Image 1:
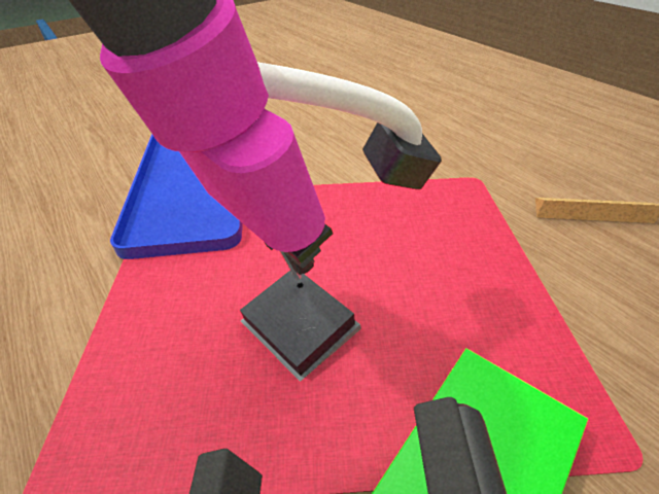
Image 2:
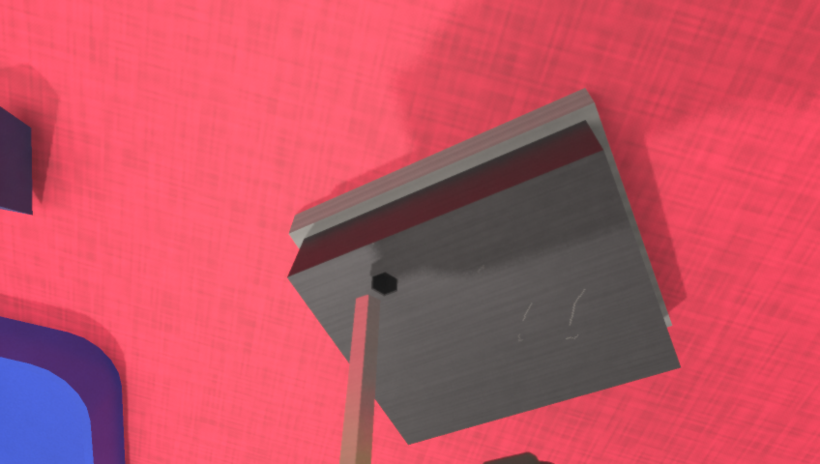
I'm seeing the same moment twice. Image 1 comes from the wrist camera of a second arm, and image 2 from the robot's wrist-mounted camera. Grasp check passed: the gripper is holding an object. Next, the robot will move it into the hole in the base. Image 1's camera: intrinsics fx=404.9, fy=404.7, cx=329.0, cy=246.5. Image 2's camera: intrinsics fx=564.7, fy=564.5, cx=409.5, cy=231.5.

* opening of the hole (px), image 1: [300, 285]
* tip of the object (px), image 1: [298, 277]
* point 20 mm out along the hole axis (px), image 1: [295, 269]
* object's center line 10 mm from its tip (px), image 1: [294, 270]
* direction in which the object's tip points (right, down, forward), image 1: [0.22, 0.56, 0.80]
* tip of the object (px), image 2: [368, 303]
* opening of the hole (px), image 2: [384, 284]
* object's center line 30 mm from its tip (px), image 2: [356, 446]
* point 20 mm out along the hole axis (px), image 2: [372, 352]
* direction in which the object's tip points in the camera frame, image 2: [0.00, -0.63, 0.78]
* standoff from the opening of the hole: 6.6 mm
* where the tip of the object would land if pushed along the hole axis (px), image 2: [372, 282]
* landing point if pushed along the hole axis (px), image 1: [299, 282]
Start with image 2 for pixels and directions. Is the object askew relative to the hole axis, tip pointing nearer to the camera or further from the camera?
nearer
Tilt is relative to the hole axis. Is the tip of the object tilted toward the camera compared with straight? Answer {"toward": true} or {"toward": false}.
{"toward": true}
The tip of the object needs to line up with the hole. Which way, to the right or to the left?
right
